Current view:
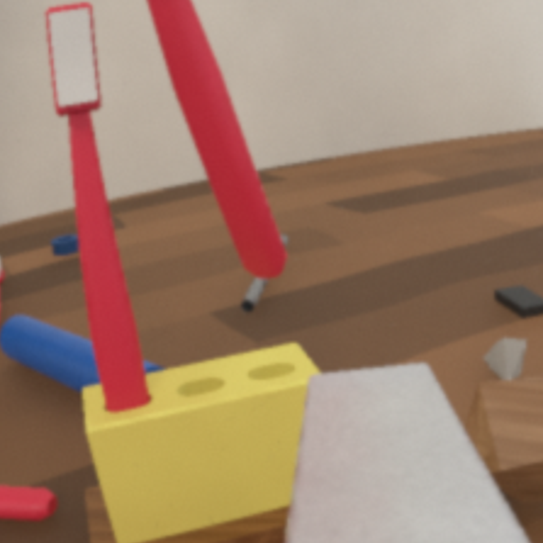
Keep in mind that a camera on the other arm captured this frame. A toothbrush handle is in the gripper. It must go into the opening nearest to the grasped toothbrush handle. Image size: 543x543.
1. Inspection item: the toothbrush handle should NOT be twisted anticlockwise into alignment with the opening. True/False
False
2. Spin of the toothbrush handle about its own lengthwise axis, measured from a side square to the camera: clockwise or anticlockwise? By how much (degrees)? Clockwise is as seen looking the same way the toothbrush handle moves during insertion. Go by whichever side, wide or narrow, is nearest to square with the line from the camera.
27° clockwise
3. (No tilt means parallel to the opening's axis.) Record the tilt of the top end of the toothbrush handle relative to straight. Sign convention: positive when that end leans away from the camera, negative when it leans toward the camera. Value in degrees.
-14°
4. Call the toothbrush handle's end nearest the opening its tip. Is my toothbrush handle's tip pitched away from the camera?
Yes.
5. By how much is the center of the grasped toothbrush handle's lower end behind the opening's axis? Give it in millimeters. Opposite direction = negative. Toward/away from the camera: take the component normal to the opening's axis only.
0.6
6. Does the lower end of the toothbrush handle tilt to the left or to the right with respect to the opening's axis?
right
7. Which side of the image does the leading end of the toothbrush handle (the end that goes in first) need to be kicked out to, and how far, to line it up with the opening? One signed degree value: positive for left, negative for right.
13°
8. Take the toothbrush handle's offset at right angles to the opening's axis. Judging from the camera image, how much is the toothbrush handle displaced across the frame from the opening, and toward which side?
2.6 mm toward the right
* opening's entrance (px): [271, 371]
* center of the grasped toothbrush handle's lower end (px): [269, 273]
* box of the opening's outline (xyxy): [247, 362, 295, 380]
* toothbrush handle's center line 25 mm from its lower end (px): [238, 192]
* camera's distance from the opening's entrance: 21.1 cm
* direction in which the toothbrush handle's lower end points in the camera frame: [0.21, 0.74, 0.64]
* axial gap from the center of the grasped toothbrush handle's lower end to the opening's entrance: 27.9 mm
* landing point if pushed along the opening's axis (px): [280, 369]
